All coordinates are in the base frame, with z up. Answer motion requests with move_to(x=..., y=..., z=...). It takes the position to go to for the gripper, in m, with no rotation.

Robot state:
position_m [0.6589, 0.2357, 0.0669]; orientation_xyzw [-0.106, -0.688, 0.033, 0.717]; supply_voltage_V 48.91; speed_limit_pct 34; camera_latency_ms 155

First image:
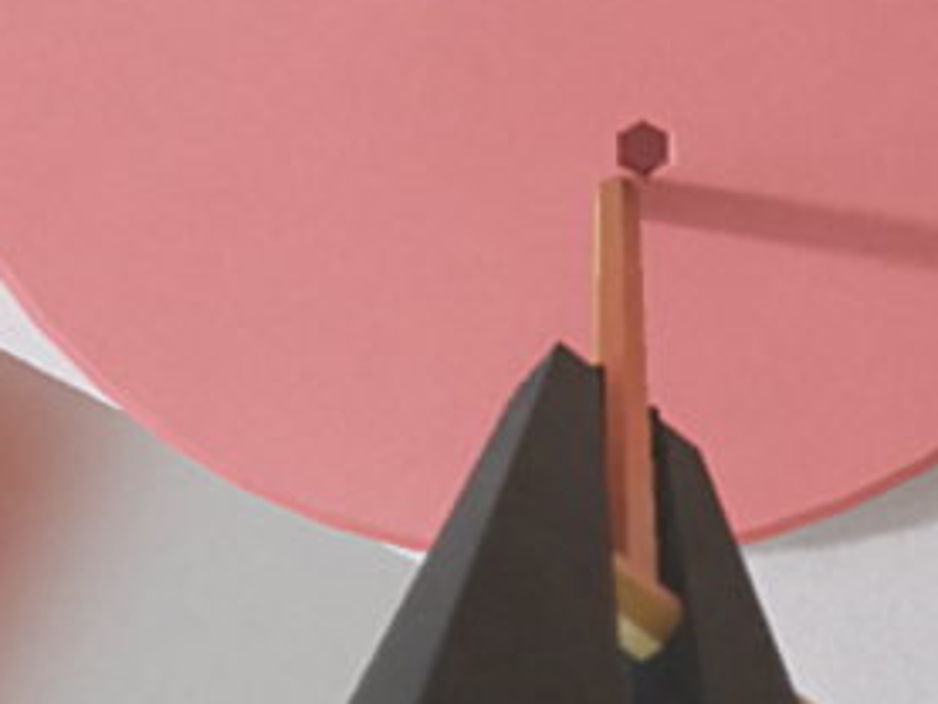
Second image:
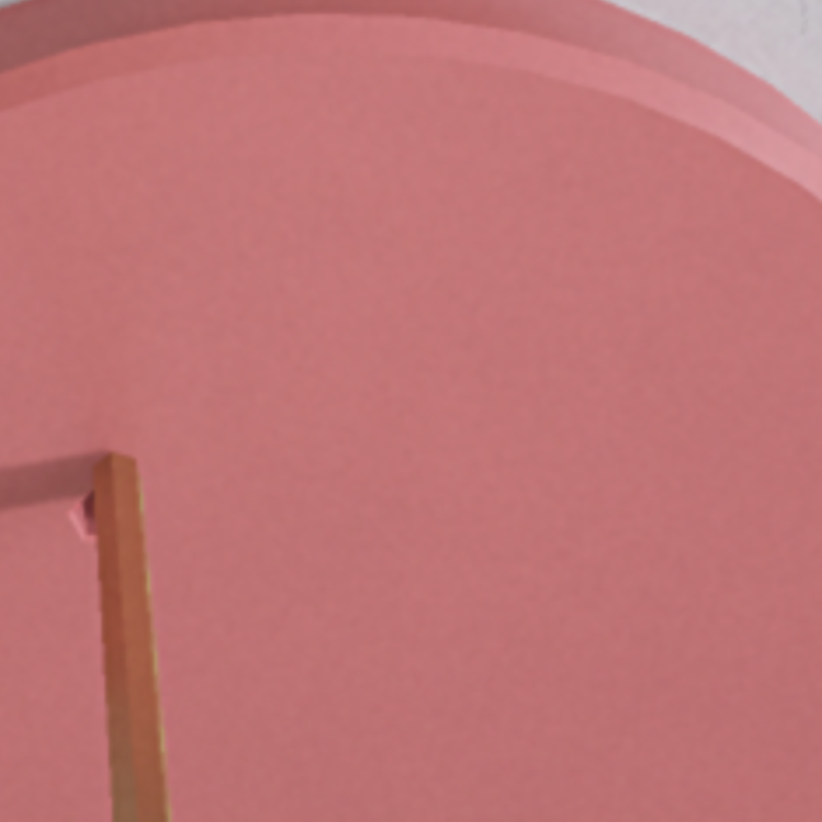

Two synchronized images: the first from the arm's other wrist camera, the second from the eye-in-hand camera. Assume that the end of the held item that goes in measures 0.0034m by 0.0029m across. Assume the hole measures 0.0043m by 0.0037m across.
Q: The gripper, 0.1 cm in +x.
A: move_to(x=0.6599, y=0.2357, z=0.0669)
